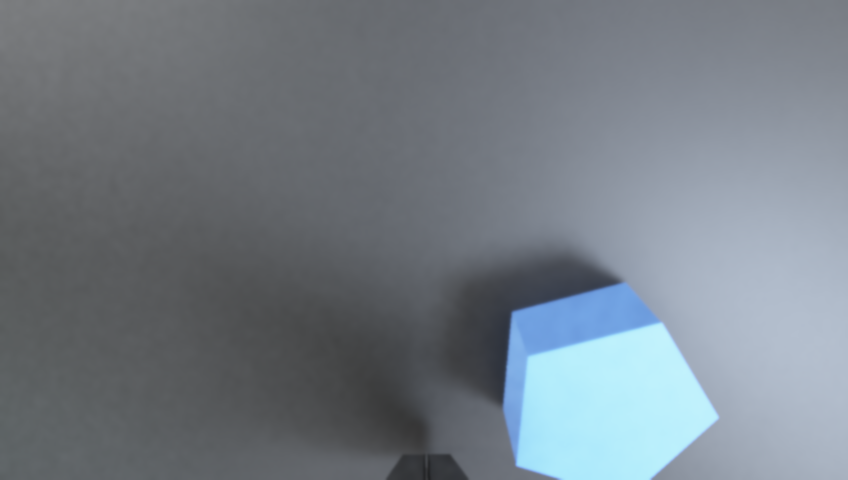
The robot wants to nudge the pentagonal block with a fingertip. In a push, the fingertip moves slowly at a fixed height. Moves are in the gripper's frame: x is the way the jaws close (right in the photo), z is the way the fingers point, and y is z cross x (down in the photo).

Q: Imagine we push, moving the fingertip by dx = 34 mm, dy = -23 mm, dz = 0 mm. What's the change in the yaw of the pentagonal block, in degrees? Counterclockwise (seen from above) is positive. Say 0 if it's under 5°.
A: 0

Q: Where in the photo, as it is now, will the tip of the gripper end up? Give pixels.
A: (569, 385)

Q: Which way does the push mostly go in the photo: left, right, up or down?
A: right
